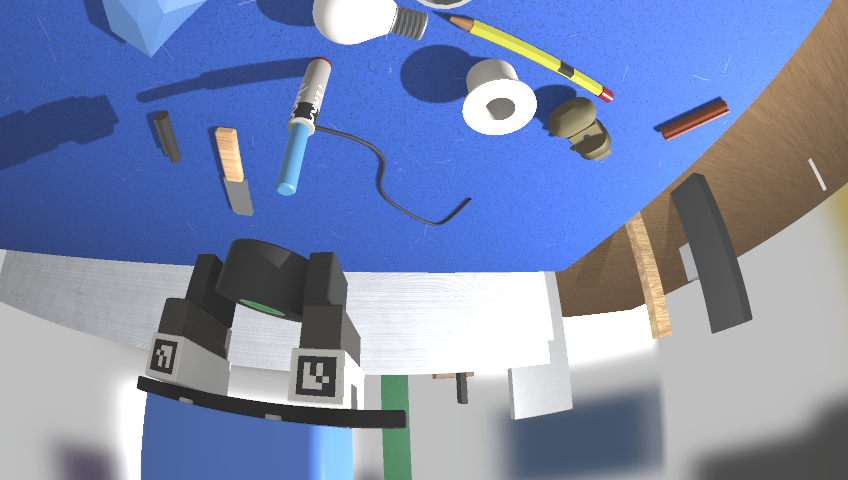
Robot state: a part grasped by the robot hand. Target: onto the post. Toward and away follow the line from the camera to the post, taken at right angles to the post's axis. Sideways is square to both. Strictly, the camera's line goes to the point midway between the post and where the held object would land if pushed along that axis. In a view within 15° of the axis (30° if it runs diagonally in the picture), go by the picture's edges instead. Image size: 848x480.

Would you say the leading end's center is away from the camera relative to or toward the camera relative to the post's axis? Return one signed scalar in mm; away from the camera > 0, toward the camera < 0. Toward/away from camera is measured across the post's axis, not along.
2

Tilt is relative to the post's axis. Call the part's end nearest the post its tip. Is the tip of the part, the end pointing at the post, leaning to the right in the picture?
Yes

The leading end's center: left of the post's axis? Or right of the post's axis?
right
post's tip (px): x=285, y=190
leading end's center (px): x=276, y=259
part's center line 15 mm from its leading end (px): x=266, y=293
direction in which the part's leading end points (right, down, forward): [0.16, -0.89, 0.43]
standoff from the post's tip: 33 mm
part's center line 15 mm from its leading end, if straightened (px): x=272, y=294
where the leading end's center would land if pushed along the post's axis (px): x=288, y=193
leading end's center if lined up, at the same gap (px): x=273, y=257
